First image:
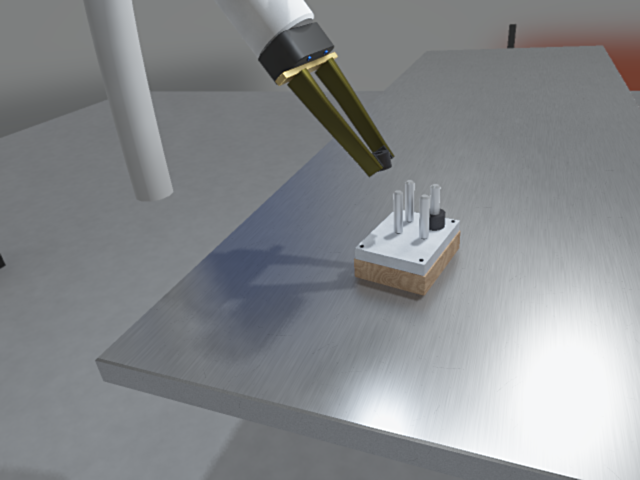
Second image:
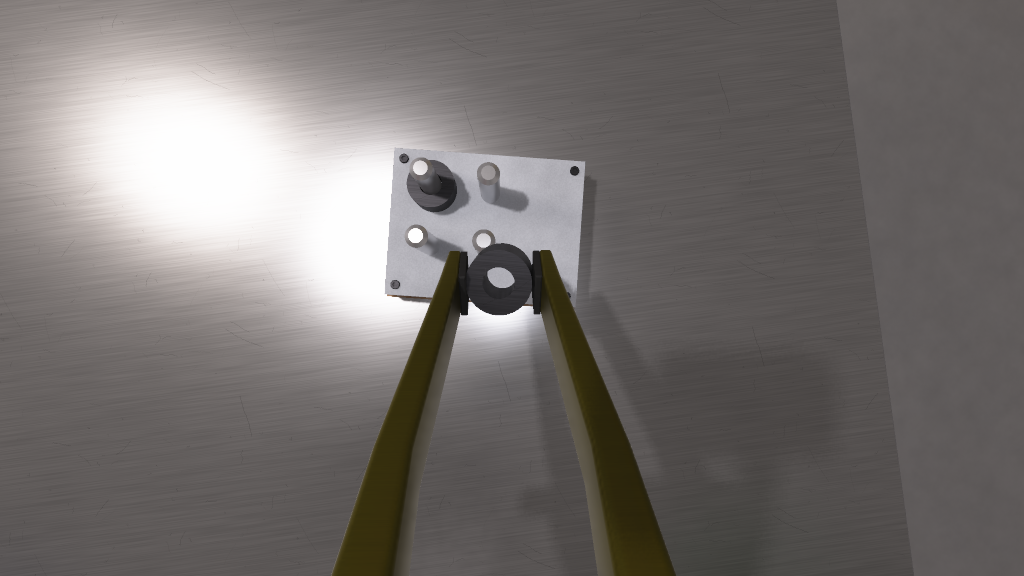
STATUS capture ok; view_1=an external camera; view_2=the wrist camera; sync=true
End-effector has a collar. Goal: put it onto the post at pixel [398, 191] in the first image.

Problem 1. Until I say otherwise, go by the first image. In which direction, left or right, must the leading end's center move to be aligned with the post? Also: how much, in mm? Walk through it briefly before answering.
Leading end at (380, 169), post at (398, 191)
Gap along the axis ≈ 26.0 mm
Pushed straight on, it lands at (381, 192)
Its miss has a component of 16.5 px left
Scale that way ≈ 0.98 px/mm
Offset = 16.5 / 0.98 = 16.8 mm
Answer: Right, 16.8 mm
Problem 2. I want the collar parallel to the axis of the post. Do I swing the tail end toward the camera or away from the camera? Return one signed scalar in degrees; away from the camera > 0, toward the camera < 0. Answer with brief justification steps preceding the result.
If it were straight, the collar would be seen about 69° from end-on
It's seen about 79° from end-on
Its tail end leans 79 - 69 = 10° away from the camera, so its leading end points toward the camera
Answer: -10
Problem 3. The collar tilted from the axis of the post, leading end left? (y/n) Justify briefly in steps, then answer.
Leading end at (380, 169)
10 mm back along its center line: (378, 159)
If it were straight, that would be at (380, 159)
The difference has a component of 1.9 px left
At about 1.01 px/mm, that's 1.9 / 1.01 = 1.9 mm
Its tail end leans asin(1.9 / 10) = 11° that way, so its leading end points right
Answer: No
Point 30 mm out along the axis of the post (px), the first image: (397, 164)
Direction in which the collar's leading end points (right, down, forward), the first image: [0.25, 0.92, 0.30]
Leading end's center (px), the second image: (502, 273)
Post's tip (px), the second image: (483, 240)
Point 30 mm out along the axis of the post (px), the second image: (480, 232)
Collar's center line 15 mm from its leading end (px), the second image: (498, 282)
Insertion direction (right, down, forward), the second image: [-0.02, 0.01, 1.00]
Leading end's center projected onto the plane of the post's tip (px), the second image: (502, 275)
